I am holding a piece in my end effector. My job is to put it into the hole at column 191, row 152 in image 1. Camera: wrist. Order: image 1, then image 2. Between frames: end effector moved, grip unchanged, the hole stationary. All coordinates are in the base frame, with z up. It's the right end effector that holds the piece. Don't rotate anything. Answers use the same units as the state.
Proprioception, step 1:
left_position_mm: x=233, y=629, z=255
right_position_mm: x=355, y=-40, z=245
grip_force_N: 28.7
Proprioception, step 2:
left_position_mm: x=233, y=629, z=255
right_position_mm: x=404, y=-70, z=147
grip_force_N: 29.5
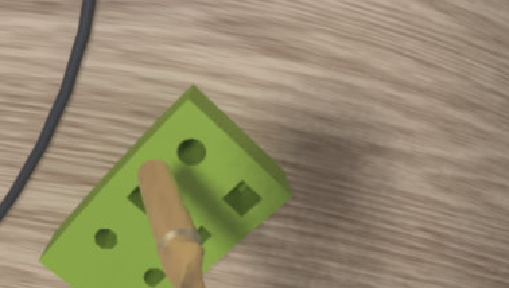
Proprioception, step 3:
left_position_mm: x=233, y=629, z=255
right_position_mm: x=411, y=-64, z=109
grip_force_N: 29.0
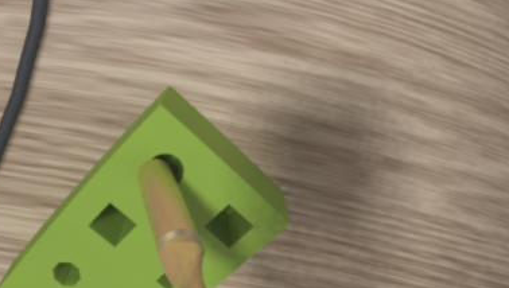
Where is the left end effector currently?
x=233, y=629, z=255
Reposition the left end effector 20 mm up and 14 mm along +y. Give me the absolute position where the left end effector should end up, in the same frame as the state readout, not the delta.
x=233, y=643, z=275
